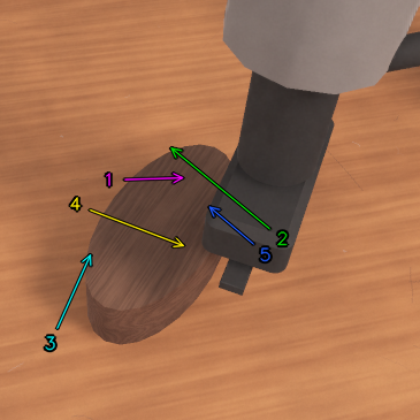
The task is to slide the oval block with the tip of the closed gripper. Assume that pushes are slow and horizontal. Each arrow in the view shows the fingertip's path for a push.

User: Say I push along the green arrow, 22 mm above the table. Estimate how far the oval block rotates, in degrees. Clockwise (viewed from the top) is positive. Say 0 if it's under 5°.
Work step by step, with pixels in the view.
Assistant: The push goes from [269, 228] to [171, 148].
In the view, it goes mostly left.
The center of mass is at [162, 238].
The push's line passes above the center of mass.
Pushing left, above the center of mass, turns it counterclockwise.
Answer: -28
